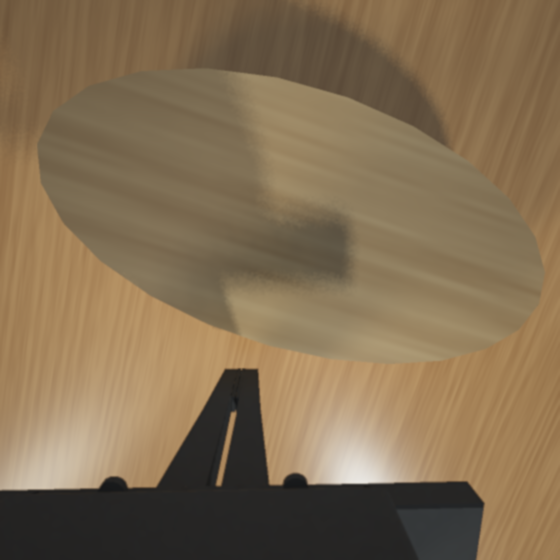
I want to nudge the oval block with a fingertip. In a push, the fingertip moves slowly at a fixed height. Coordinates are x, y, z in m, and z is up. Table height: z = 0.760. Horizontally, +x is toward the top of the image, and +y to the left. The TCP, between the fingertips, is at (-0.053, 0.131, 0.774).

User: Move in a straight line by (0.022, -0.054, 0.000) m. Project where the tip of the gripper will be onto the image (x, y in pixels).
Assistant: (370, 322)

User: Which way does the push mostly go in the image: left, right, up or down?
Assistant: right

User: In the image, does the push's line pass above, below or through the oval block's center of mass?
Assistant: Below it

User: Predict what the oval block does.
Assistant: It slides, and turns counterclockwise by about 10° (seen from above).

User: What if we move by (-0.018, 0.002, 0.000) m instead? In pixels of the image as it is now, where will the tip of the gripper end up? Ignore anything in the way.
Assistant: (237, 413)

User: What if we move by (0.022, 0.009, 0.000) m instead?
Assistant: (218, 325)

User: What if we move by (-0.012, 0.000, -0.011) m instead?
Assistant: (245, 386)

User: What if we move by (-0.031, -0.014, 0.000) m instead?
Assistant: (275, 438)
